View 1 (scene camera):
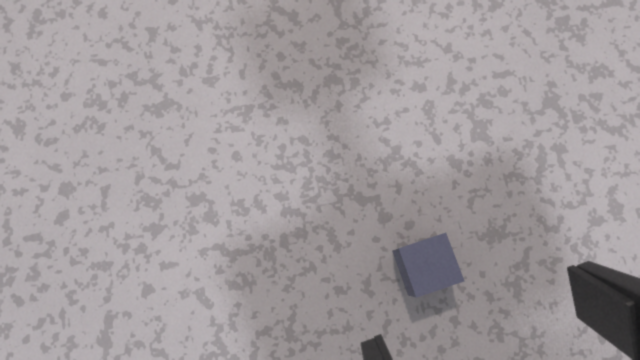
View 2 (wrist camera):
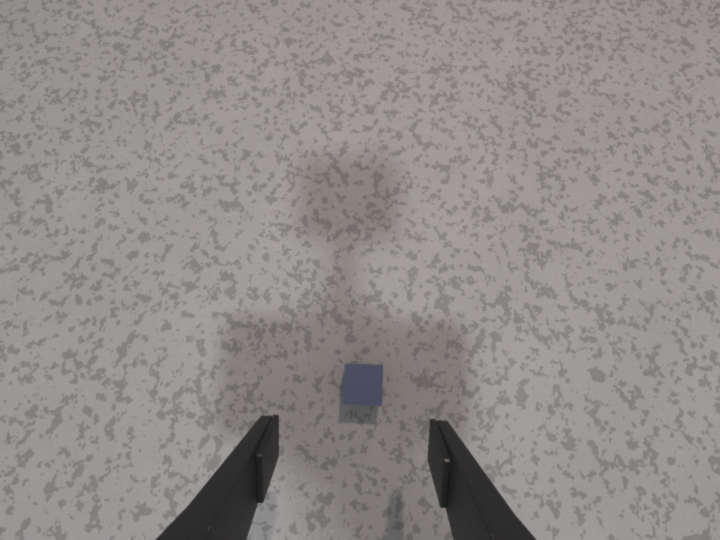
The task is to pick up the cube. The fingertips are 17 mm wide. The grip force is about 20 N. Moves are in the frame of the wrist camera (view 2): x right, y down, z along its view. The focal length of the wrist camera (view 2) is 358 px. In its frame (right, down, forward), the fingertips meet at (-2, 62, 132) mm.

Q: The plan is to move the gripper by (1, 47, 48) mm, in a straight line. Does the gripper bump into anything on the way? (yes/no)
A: no
